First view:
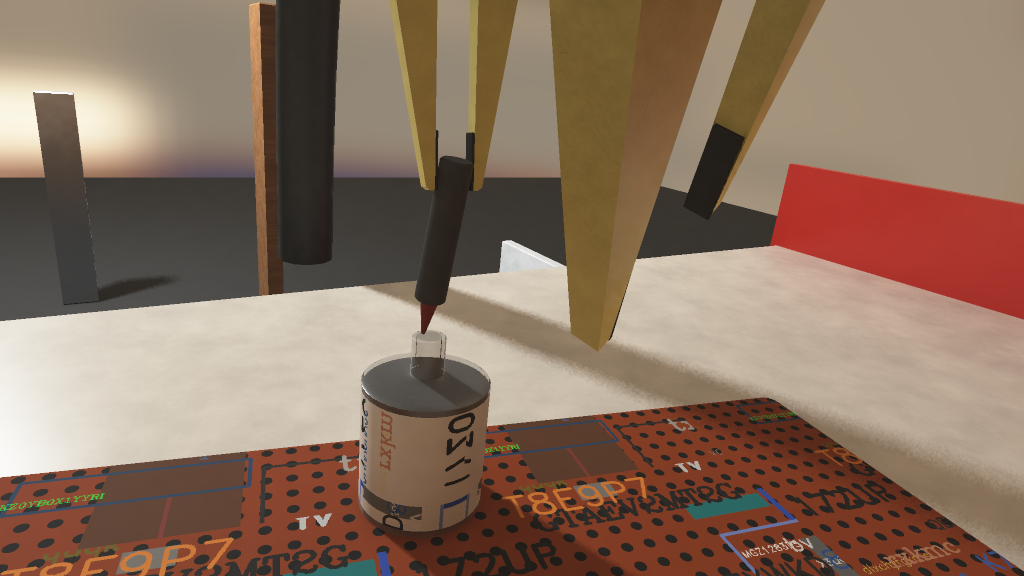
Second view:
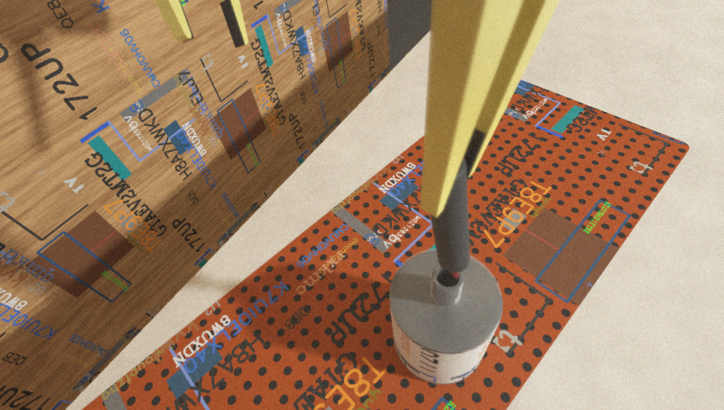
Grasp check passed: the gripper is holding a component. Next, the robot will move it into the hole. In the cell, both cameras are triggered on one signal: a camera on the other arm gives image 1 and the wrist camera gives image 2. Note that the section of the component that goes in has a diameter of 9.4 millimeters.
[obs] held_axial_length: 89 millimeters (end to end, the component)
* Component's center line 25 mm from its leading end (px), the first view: [431, 288]
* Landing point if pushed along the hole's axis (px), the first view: [423, 333]
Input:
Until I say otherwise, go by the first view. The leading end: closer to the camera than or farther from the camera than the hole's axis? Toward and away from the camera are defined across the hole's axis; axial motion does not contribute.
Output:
Farther
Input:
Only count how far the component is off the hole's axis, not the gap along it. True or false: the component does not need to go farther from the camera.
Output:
True
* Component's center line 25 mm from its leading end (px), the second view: [453, 253]
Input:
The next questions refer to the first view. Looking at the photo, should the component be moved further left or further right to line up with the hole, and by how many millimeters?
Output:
Further right, 3.2 mm
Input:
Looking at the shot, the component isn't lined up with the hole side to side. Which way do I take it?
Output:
Right
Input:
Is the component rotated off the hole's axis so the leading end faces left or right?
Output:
Left
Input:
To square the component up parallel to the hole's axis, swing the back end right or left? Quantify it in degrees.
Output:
7° left
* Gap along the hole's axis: 0.3 mm
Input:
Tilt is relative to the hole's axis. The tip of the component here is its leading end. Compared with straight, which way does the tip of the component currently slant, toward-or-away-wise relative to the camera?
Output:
Away from the camera
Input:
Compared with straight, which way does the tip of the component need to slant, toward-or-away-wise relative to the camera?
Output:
Toward the camera
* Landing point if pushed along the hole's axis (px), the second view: [455, 277]
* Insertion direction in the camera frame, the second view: [0.10, 0.62, 0.78]
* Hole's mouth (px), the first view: [429, 336]
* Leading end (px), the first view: [423, 333]
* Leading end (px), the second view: [455, 276]
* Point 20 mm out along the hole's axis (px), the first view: [431, 298]
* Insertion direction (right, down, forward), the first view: [-0.10, 0.94, 0.32]
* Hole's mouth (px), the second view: [447, 276]
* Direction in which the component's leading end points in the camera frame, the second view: [0.24, 0.60, 0.76]
